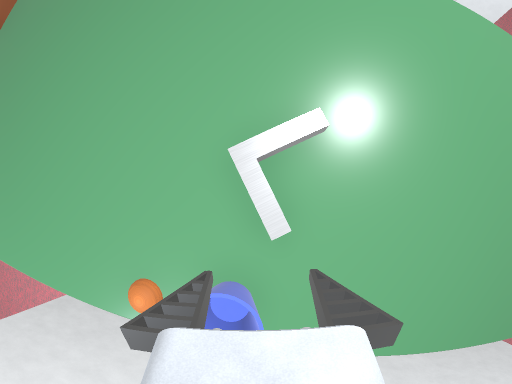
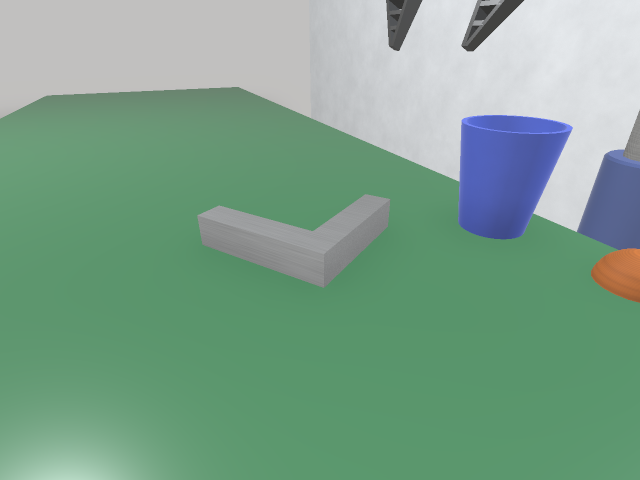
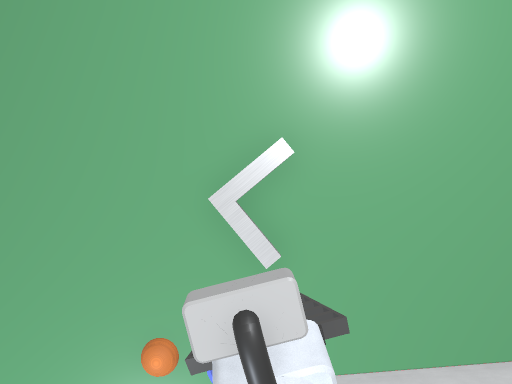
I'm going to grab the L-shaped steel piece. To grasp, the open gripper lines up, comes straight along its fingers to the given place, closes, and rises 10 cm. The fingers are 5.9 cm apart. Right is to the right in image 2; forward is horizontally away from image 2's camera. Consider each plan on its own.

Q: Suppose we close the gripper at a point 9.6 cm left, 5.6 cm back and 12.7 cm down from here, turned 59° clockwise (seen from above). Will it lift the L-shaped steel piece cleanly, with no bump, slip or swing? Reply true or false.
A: true

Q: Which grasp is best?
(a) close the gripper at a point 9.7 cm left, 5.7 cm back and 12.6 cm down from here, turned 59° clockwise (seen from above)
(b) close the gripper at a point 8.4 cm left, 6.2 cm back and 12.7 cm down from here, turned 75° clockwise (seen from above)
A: (a)

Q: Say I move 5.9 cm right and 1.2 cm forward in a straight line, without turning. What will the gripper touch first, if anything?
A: Nothing

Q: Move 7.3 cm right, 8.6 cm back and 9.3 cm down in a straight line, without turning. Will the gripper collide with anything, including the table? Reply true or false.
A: true

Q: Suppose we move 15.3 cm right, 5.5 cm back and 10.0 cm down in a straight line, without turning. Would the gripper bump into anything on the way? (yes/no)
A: yes

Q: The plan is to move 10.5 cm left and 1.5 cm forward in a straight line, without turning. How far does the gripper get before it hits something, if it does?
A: All the way

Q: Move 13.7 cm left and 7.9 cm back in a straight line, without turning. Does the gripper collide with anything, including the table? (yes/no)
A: no
